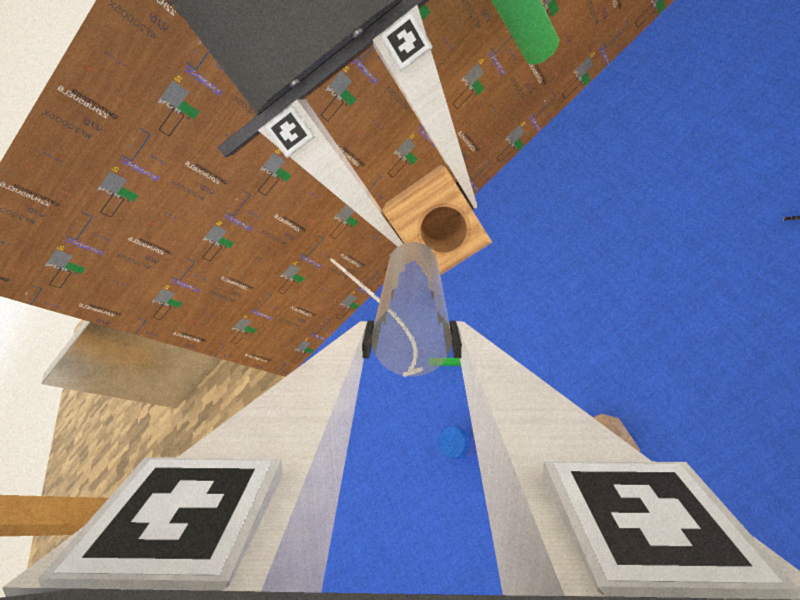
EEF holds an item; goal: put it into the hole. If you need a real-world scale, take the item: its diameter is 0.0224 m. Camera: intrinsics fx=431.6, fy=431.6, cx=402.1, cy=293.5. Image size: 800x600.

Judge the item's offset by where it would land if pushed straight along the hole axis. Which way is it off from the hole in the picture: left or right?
Left
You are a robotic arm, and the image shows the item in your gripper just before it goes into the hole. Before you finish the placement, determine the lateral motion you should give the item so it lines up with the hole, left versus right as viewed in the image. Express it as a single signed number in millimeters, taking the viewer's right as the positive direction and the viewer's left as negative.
+15.6 mm
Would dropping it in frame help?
No
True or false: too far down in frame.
True
